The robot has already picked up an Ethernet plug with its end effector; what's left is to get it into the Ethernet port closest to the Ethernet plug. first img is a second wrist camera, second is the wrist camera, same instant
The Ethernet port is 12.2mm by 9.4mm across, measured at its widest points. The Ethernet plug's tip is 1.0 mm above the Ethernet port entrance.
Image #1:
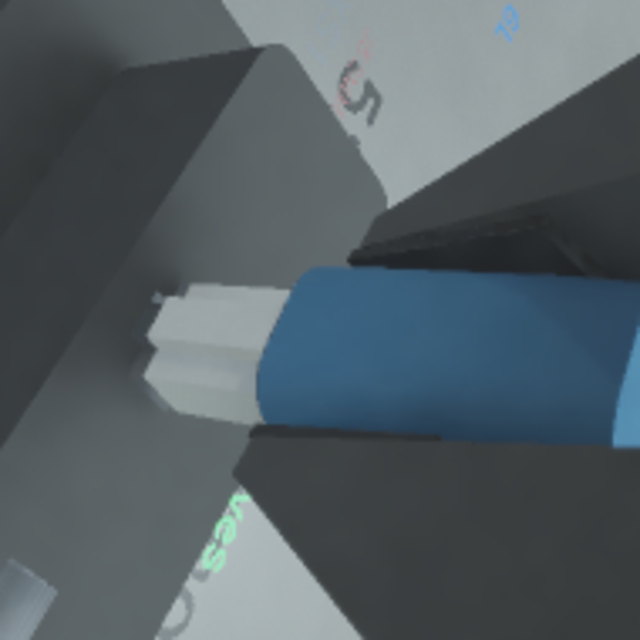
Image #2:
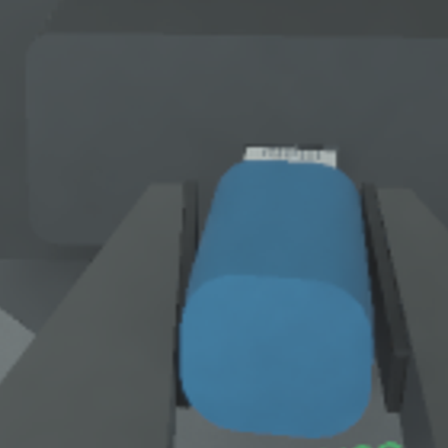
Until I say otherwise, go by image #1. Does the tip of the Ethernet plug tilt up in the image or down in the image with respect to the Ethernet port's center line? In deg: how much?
3° down

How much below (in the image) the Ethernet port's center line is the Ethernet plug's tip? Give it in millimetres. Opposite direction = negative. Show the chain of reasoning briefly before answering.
Tip at (182, 347), Ethernet port at (175, 345)
Gap along the axis ≈ 1.0 mm
Pushed straight in, it lands at (175, 345)
Its miss has a component of 0.2 px down in the image
Scale that way ≈ 9.55 px/mm
Offset = 0.2 / 9.55 = 0.0 mm
Answer: 0.0

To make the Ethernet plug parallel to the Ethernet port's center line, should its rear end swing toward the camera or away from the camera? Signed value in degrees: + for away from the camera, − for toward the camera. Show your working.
Tip at (182, 347)
30 mm back along its center line: (466, 381)
If it were straight, that would be at (439, 394)
The difference has a component of 27.8 px away from the camera
At about 6.99 px/mm, that's 27.8 / 6.99 = 4.0 mm
Its rear end leans asin(4.0 / 30) = 8° that way, so its tip points toward the camera
Answer: -8

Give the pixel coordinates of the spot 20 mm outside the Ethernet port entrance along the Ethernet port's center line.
(327, 373)

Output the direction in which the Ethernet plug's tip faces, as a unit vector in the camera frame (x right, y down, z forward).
[-0.70, -0.05, 0.71]

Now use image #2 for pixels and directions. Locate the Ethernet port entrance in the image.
(290, 170)

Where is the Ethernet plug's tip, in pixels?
(291, 173)

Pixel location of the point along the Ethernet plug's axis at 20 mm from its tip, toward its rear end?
(285, 237)

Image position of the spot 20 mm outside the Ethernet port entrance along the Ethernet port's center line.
(303, 250)

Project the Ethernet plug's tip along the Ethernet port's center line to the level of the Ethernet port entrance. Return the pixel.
(290, 169)
